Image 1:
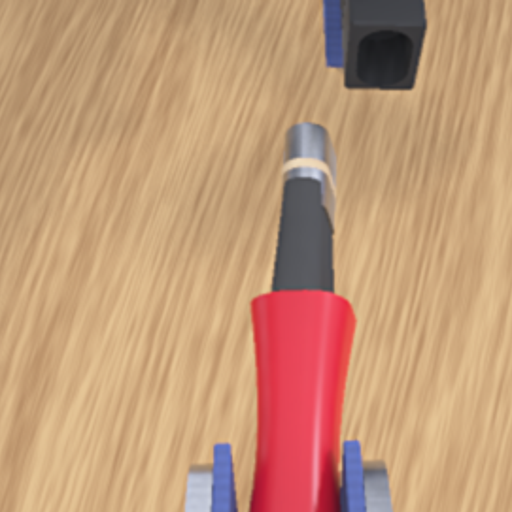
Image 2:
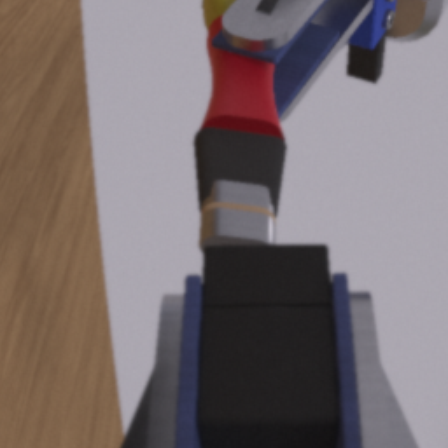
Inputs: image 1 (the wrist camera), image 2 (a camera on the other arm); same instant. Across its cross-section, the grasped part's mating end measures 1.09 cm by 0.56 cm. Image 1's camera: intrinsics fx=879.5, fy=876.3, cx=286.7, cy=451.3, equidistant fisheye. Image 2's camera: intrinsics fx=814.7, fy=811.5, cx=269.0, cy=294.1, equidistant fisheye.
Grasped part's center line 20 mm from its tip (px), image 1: (305, 287)
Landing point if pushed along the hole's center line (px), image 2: (236, 313)
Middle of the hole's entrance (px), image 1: (384, 59)
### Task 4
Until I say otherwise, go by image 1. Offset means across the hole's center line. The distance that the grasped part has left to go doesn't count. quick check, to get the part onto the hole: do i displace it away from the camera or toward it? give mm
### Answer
toward the camera, 3.3 mm
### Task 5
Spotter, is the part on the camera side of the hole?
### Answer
No
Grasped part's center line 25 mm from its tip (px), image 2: (240, 138)
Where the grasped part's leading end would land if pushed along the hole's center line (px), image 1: (309, 76)
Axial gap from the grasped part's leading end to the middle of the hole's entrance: 11.0 mm
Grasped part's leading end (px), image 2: (237, 250)
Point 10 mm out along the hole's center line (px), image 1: (388, 122)
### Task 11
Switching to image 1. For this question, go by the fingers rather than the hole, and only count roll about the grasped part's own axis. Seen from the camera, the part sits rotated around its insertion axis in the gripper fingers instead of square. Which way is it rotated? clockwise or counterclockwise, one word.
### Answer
counterclockwise
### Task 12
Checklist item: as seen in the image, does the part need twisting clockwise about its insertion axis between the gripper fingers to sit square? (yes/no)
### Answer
Yes
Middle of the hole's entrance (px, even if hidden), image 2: (266, 267)
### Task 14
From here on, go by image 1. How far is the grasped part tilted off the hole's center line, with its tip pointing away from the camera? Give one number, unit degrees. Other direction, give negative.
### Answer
1
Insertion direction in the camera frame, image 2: [0.01, 0.79, -0.61]
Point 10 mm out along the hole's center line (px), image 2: (265, 208)
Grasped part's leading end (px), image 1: (311, 144)
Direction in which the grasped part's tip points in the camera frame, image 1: [0.04, -0.98, 0.21]
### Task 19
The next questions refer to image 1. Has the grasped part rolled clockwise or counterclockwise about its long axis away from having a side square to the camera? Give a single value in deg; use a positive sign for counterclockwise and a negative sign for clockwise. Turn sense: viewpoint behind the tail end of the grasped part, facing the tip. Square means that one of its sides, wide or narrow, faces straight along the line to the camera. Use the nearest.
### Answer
11
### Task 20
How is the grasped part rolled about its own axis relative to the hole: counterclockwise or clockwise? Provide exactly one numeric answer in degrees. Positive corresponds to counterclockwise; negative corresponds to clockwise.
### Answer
11
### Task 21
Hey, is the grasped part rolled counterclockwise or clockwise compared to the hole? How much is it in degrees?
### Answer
11° counterclockwise
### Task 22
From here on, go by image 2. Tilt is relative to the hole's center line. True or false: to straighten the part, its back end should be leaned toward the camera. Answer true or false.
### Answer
true
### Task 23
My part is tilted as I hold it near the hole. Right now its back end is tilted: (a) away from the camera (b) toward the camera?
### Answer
a
